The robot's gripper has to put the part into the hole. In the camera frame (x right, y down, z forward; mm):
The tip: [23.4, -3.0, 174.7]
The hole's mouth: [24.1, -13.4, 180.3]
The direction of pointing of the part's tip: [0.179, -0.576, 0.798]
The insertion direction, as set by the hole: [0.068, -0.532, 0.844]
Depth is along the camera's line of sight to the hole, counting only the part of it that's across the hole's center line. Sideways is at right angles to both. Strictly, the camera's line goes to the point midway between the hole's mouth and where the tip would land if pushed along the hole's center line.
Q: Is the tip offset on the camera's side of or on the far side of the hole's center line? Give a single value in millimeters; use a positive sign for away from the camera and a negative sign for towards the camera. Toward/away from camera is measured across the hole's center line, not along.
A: 5.8

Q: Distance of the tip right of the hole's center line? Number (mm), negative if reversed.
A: -0.8

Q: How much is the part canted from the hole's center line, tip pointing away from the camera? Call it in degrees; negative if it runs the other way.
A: -3

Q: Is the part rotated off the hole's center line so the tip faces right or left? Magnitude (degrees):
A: 7° right
